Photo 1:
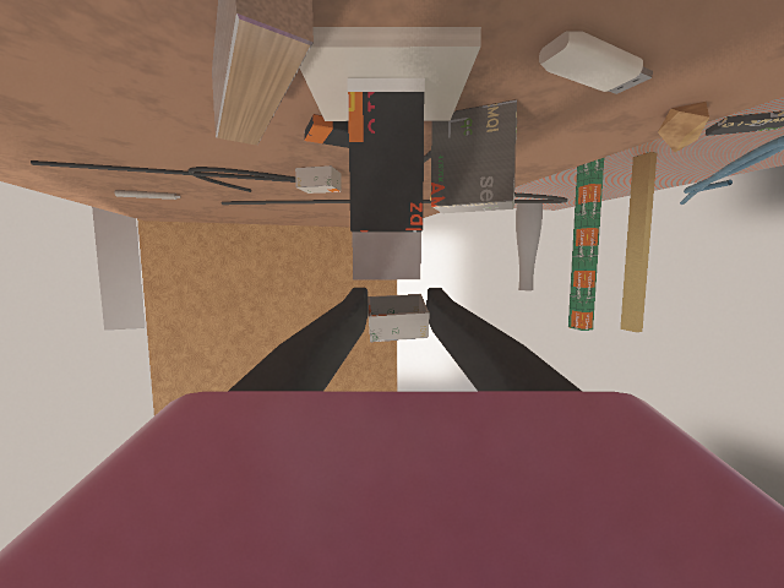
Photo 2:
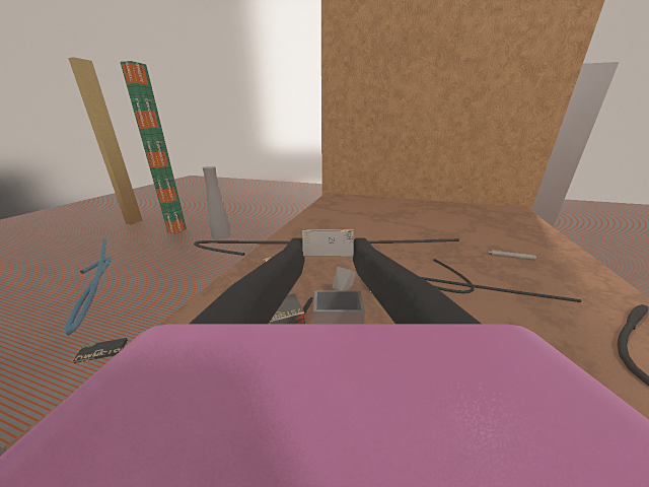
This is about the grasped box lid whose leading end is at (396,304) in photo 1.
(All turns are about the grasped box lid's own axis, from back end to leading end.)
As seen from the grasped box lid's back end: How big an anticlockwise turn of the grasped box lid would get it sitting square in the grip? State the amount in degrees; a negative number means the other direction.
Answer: 6.2
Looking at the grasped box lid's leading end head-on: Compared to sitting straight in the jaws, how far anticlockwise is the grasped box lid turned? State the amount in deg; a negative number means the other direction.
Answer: 6.2
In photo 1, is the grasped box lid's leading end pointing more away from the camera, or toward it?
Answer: toward
